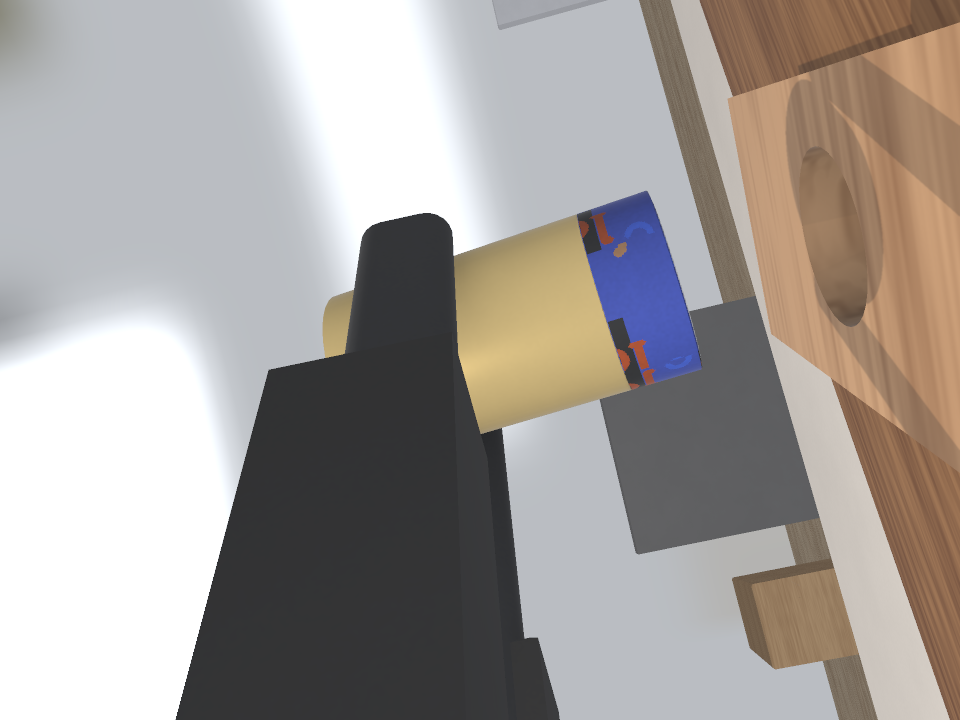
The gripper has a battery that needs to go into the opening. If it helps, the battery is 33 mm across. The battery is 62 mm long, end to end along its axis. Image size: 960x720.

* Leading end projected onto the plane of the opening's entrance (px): (853, 237)

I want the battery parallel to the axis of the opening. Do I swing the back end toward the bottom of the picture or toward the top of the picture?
Up

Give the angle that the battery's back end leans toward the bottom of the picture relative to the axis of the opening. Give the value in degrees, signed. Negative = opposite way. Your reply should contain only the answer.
4

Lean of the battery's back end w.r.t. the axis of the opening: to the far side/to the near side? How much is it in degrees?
5° to the far side

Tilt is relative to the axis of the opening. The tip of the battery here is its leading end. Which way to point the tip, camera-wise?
Away from the camera.
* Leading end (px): (675, 279)
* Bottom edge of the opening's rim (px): (850, 326)
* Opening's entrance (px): (830, 237)
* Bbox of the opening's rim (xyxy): [799, 146, 867, 326]

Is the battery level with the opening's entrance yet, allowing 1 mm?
No

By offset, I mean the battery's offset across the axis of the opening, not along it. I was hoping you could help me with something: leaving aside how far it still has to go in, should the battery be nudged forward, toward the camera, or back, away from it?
back
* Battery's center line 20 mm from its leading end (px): (567, 313)
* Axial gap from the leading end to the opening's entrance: 30.9 mm
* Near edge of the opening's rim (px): (861, 230)
